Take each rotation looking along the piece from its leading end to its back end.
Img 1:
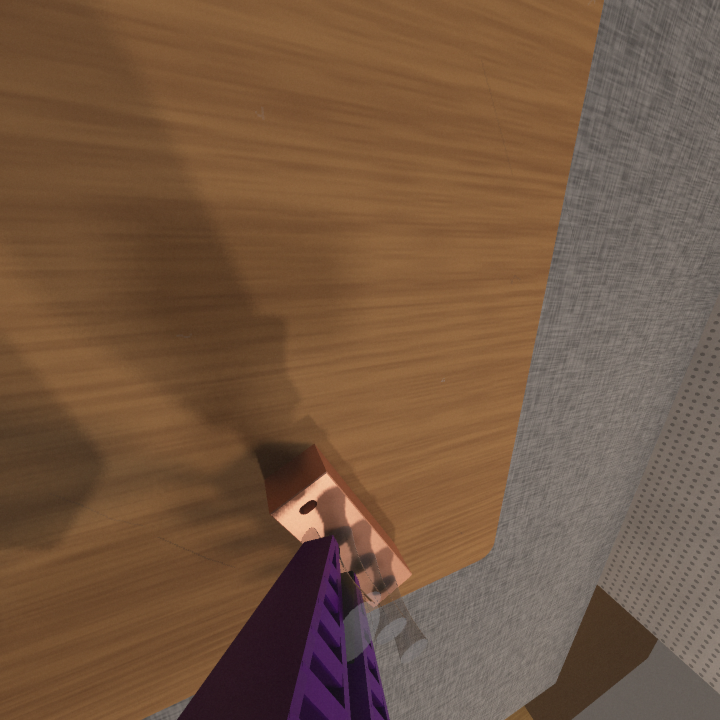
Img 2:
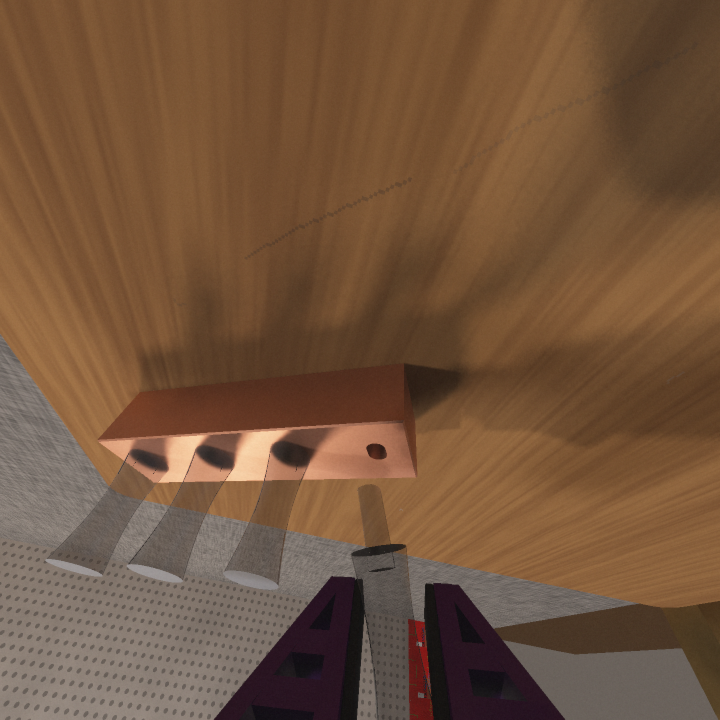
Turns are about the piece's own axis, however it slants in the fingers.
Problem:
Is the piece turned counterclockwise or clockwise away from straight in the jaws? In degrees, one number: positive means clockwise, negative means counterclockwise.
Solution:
22
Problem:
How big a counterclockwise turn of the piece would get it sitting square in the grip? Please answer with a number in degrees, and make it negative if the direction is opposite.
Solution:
22
